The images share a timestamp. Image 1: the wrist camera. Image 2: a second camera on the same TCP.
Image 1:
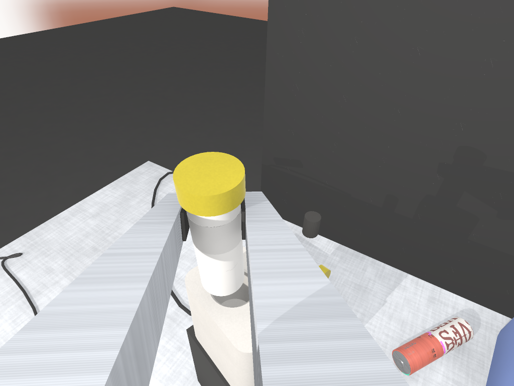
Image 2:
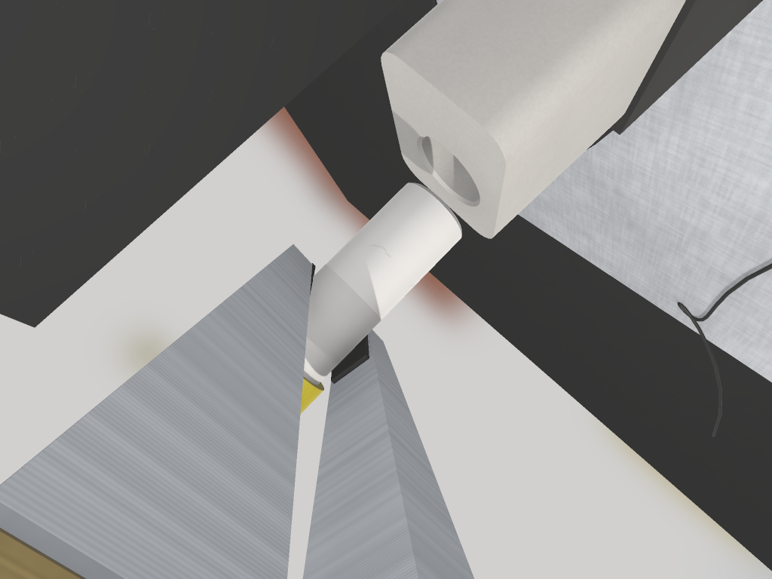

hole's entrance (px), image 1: (233, 286)
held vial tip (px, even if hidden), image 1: (223, 278)
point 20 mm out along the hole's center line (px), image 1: (232, 257)
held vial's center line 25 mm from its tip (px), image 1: (218, 241)
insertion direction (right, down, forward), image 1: [-0.02, 0.77, 0.63]
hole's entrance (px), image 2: (447, 172)
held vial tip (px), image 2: (435, 209)
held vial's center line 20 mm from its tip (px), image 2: (379, 266)
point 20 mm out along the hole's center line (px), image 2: (388, 226)
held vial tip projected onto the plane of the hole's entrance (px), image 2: (460, 186)
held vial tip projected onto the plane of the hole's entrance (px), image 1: (223, 289)

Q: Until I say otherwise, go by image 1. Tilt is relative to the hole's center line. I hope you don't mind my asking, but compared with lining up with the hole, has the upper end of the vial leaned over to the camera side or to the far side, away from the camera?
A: Camera side

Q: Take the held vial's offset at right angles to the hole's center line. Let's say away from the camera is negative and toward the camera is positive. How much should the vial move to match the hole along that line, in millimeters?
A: -1.4 mm

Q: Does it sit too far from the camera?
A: No.
